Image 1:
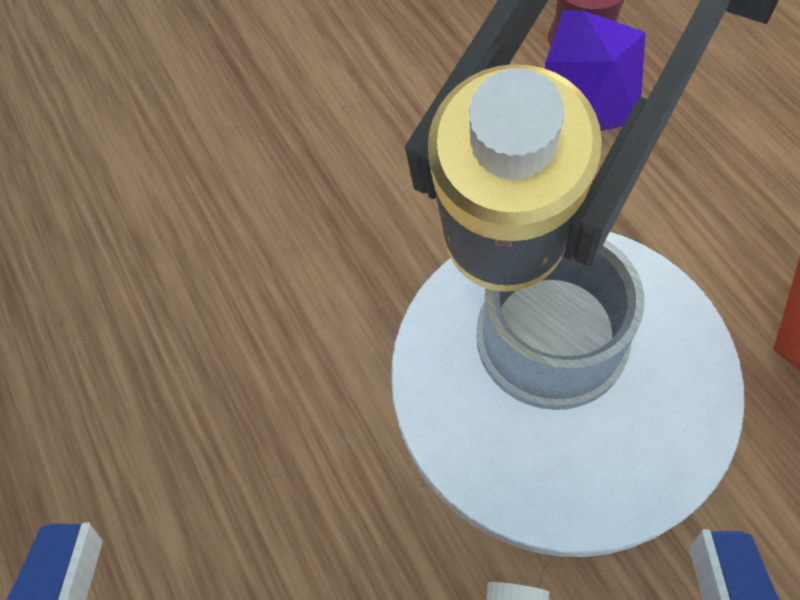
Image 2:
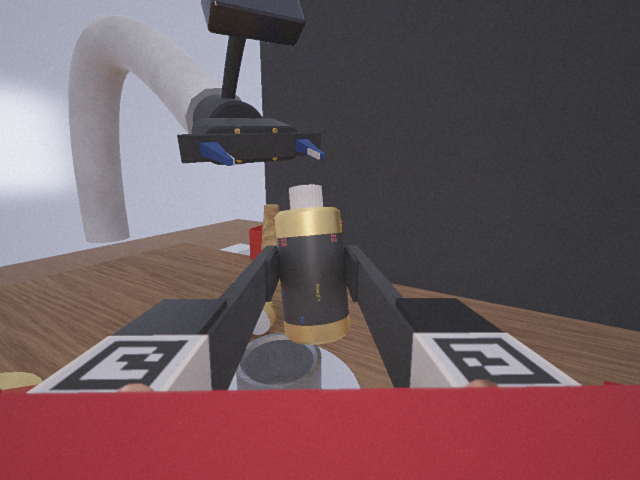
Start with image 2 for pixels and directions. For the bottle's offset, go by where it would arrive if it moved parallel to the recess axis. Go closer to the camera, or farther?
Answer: Farther.
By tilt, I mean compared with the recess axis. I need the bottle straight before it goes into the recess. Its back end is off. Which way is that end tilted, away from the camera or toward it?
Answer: Away from the camera.
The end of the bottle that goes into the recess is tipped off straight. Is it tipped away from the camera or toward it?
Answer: toward
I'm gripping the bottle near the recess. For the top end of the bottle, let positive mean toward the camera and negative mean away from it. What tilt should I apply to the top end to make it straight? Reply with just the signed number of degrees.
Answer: 14
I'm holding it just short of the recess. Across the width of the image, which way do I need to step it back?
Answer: To the left.
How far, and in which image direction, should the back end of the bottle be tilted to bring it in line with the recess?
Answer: 4° to the right
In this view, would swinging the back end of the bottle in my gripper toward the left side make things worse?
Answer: Yes
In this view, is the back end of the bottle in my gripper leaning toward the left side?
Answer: Yes
